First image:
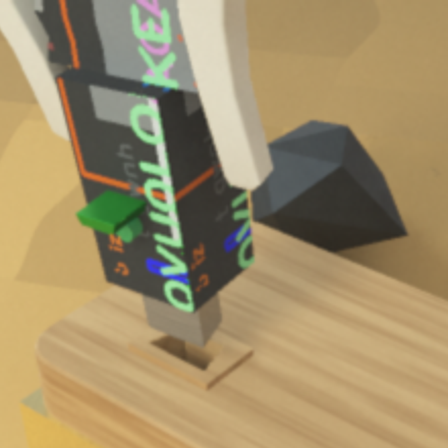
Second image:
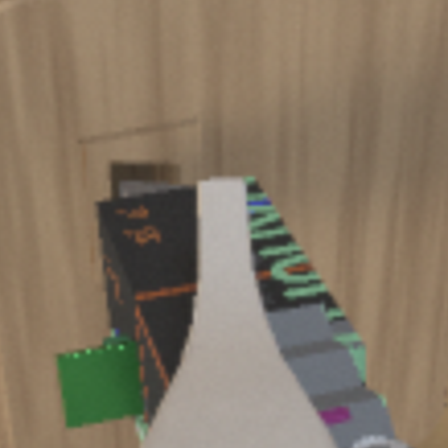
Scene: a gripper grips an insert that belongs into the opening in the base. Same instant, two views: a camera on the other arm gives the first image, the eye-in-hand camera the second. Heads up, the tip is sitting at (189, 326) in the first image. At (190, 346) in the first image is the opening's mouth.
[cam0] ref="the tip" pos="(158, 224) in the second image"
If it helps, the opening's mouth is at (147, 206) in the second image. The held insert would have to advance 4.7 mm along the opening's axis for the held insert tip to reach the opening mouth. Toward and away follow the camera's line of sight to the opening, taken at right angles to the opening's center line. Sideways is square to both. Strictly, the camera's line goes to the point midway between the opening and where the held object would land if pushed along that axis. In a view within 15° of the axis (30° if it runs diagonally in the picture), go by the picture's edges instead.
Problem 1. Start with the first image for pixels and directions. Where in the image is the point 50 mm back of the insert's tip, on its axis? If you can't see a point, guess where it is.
(142, 68)
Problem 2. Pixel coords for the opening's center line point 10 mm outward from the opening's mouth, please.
(189, 304)
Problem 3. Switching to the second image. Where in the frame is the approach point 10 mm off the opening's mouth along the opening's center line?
(172, 246)
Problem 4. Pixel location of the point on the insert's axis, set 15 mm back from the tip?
(186, 281)
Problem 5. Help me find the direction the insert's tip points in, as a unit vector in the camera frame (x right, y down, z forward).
[-0.32, -0.50, 0.80]
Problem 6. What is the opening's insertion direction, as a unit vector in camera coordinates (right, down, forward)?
[-0.40, -0.57, 0.72]
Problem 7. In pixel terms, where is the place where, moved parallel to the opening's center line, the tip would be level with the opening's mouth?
(147, 206)
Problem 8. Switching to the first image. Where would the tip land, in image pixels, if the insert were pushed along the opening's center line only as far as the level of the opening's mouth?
(190, 346)
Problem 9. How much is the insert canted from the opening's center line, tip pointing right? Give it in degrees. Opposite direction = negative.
8
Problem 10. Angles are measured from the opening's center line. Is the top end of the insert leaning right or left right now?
Left
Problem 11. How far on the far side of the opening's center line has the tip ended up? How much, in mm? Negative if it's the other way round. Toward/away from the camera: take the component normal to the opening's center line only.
0
